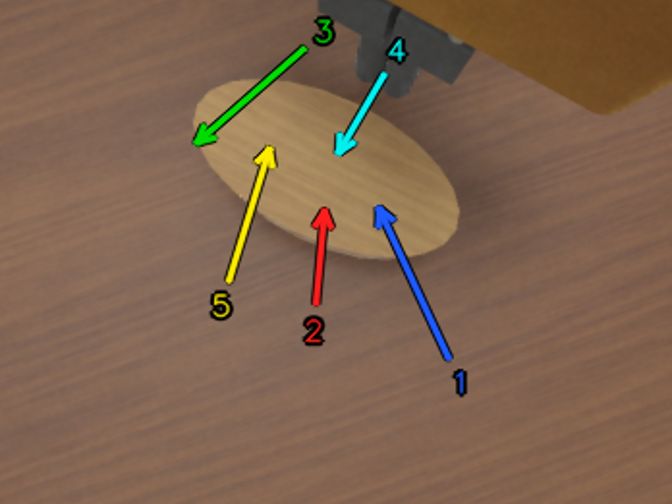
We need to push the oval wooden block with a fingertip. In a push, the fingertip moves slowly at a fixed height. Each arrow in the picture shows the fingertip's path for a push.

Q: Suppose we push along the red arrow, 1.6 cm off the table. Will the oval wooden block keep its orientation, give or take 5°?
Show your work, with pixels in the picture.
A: The push goes from (316, 303) to (324, 211).
In the picture, it goes mostly up.
The center of mass is at (324, 174).
The push's line passes through the center of mass.
Pushing up, through the center of mass, slides it with almost no turn.
Answer: Yes.
